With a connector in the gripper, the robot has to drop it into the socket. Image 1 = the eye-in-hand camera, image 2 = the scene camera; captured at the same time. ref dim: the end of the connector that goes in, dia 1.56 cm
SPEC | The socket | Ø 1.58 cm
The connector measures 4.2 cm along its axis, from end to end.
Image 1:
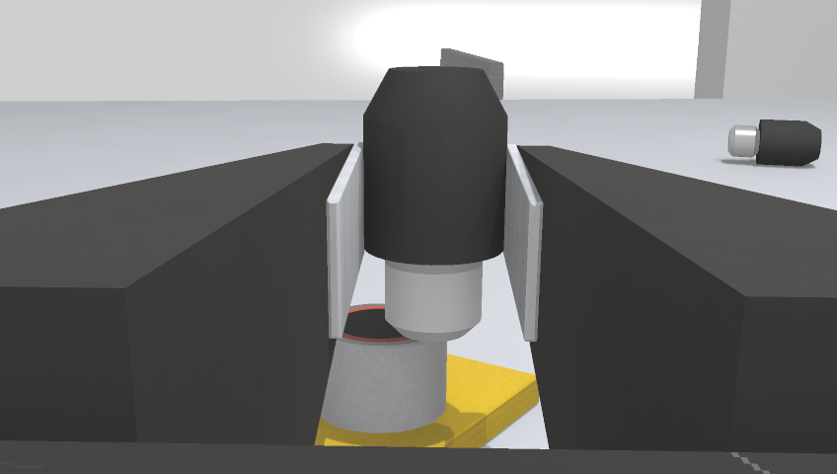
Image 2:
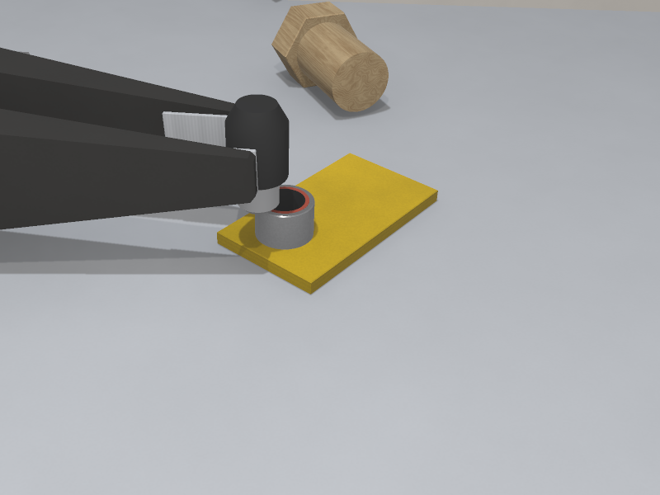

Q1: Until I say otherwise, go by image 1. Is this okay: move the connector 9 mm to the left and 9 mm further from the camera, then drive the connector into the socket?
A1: Yes. It's already straight, so go ahead.
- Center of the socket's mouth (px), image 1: [380, 323]
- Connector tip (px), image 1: [432, 330]
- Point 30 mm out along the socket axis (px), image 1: [380, 149]
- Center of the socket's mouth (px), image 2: [284, 199]
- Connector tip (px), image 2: [258, 206]
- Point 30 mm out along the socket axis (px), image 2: [285, 129]
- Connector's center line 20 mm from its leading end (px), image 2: [257, 159]
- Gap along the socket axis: 2 mm
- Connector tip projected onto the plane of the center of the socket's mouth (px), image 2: [258, 210]
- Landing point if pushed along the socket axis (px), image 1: [432, 340]

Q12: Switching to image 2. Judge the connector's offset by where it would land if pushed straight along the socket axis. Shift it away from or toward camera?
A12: Away

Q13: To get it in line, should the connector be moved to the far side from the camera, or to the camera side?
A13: To the far side from the camera, 7 mm.
